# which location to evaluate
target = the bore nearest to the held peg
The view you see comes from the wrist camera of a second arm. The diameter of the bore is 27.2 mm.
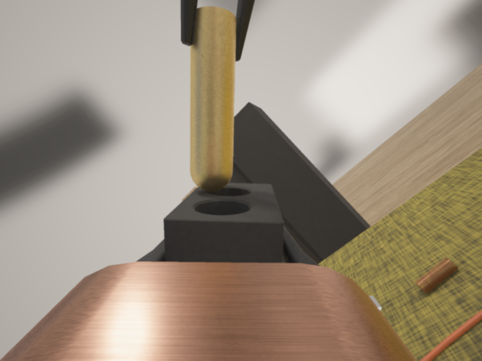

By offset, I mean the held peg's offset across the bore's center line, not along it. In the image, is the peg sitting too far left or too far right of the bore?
Left
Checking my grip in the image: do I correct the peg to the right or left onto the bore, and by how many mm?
Right, 11.2 mm
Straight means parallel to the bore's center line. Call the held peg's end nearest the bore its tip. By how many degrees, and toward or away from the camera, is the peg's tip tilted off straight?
2.6 degrees, toward the camera.
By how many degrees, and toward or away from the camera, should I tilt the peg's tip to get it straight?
2.6 degrees, away from the camera.
